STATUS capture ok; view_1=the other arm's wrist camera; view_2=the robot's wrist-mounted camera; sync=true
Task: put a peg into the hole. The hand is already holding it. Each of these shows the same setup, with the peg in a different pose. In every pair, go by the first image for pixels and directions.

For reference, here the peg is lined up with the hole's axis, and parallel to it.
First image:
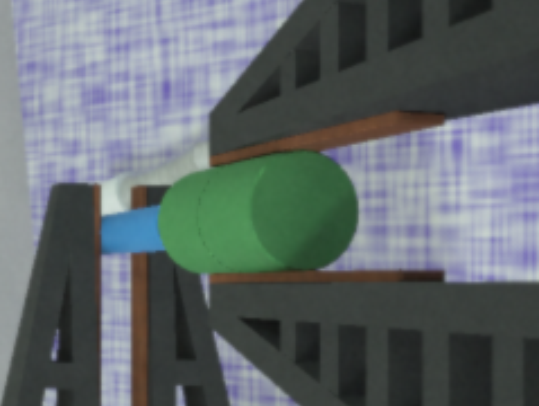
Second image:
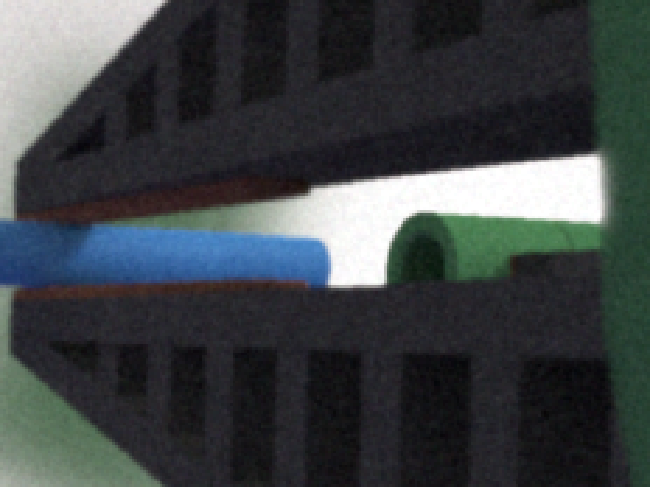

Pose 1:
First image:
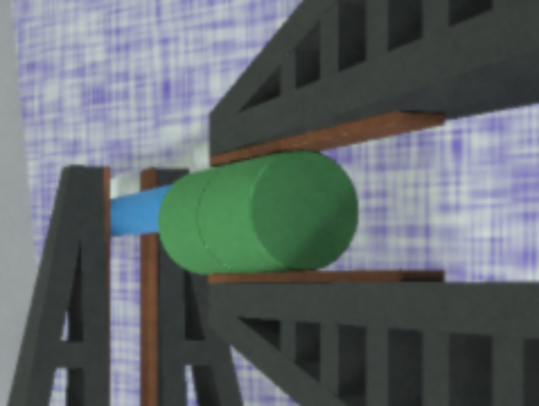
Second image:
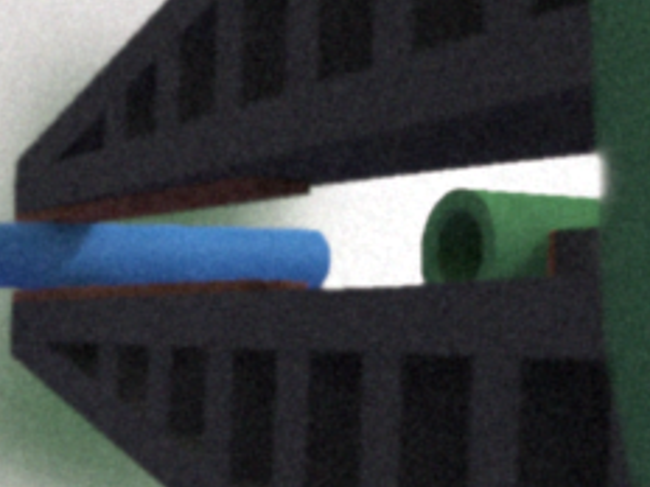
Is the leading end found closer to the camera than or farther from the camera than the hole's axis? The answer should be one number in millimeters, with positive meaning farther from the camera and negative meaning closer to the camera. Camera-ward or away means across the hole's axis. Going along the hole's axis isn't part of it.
2

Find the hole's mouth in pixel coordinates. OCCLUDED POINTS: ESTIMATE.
[206, 222]

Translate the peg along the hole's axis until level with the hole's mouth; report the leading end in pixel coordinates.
[217, 200]

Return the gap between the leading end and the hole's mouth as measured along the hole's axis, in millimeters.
12 mm
